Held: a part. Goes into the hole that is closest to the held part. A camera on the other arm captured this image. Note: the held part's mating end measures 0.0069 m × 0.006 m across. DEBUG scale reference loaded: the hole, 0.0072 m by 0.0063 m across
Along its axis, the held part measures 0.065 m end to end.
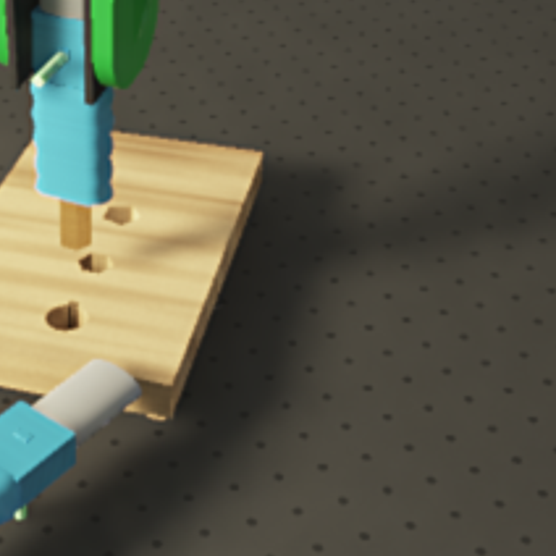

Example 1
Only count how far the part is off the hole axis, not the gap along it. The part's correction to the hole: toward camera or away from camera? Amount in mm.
Away from camera, 1.8 mm.
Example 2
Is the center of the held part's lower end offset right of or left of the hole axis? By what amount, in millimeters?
Left, 3.6 mm
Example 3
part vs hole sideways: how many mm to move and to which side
3.6 mm, right
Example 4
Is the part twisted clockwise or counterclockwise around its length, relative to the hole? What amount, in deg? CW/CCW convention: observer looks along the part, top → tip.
Unclear from this view: probably between 12° clockwise and 18° counterclockwise. A closer look or another angle would help.
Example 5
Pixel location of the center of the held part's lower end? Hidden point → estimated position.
(75, 240)
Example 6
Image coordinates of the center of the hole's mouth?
(95, 263)
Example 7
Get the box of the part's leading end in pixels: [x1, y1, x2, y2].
[59, 230, 92, 250]
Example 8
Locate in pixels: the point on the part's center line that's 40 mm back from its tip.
(72, 54)
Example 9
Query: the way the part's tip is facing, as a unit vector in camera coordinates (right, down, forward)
[0.01, 0.84, 0.55]
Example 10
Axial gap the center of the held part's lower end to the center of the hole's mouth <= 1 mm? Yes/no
No
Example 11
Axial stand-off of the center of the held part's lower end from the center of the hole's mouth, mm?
6.7 mm
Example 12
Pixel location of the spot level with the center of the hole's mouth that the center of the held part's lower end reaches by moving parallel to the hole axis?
(76, 269)
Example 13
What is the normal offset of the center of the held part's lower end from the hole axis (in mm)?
4.0 mm
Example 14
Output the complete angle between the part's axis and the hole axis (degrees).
1°
